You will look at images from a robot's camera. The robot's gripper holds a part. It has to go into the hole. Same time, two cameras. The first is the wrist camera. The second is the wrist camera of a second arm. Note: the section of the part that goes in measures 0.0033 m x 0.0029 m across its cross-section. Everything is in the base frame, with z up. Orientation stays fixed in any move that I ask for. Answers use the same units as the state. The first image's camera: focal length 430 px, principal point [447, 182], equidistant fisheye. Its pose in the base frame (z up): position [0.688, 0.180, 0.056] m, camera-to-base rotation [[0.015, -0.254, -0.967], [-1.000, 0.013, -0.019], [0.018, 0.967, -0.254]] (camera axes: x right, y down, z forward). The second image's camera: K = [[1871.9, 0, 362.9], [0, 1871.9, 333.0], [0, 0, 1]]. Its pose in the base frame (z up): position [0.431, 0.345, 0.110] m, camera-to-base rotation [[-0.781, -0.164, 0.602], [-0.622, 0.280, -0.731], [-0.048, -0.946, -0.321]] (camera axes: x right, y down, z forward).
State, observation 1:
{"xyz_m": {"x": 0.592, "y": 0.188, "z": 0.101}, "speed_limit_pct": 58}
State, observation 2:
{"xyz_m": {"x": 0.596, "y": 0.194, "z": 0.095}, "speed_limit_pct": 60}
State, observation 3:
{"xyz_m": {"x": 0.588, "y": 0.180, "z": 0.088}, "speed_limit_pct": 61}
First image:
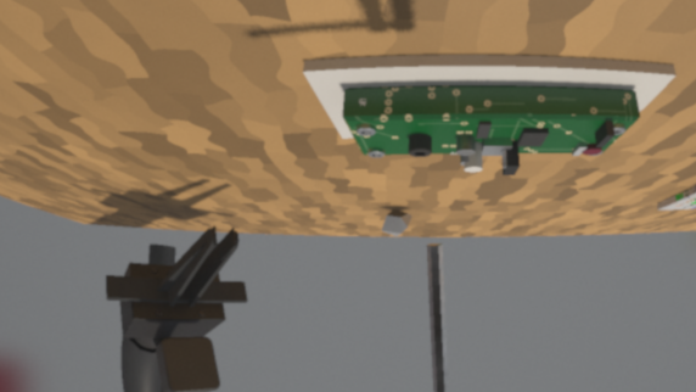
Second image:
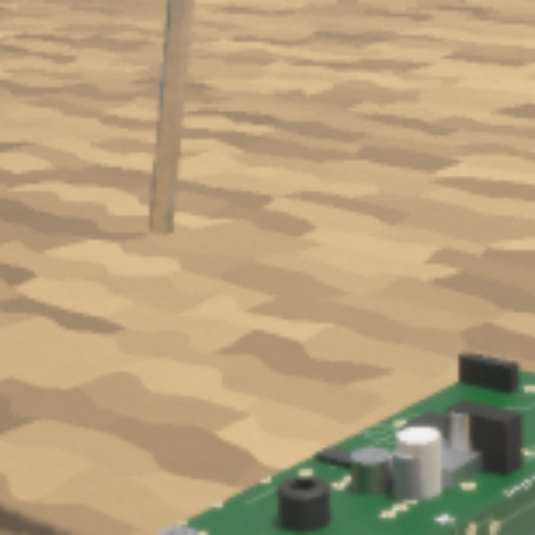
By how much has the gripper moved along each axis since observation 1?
{"x": -0.004, "y": -0.008, "z": -0.013}
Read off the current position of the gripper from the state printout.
{"x": 0.588, "y": 0.180, "z": 0.088}
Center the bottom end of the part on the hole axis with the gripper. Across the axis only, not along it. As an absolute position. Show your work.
Now at {"x": 0.588, "y": 0.180, "z": 0.088}
Move by {"x": -0.026, "y": 0.004, "z": 0.000}
x: 0.588 - 0.026 = 0.562
y: 0.180 + 0.004 = 0.184
z: 0.088 + 0.000 = 0.088
Final answer: {"x": 0.562, "y": 0.184, "z": 0.088}
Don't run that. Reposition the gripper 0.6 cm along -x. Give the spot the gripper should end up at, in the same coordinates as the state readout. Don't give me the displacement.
{"x": 0.582, "y": 0.180, "z": 0.088}
